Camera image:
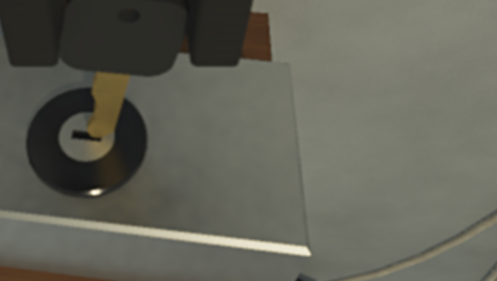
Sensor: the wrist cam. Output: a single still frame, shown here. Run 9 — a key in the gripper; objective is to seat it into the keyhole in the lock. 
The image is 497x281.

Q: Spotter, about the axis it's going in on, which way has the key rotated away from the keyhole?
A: Counterclockwise
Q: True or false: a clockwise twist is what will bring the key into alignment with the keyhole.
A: True
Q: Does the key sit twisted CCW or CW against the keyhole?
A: It sits twisted 7° CCW.
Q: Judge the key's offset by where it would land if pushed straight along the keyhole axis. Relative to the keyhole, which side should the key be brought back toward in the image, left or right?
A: Left
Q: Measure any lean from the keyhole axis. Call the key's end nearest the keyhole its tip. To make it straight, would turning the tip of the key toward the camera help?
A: Yes
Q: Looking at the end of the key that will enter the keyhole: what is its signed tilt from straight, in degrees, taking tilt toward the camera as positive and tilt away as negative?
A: -3°
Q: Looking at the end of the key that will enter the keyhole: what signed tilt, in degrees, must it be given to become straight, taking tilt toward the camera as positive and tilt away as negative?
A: 3°
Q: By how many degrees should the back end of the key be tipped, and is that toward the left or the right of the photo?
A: 9°, toward the left.
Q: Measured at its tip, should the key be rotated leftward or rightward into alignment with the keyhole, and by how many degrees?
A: Rightward, 9°
